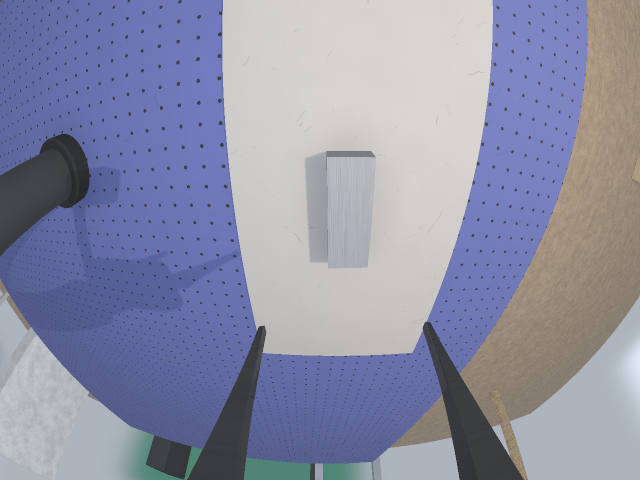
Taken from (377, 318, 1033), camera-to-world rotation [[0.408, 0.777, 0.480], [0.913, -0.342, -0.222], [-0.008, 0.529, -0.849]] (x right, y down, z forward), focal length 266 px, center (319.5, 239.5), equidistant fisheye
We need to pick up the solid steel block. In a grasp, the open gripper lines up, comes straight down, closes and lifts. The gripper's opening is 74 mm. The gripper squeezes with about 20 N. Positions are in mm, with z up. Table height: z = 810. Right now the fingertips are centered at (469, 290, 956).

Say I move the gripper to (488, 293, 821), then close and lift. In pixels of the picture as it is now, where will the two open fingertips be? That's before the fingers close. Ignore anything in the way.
(305, 220) and (386, 220)

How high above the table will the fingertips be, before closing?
11 mm

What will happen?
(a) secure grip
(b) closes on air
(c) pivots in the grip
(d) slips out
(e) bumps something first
a
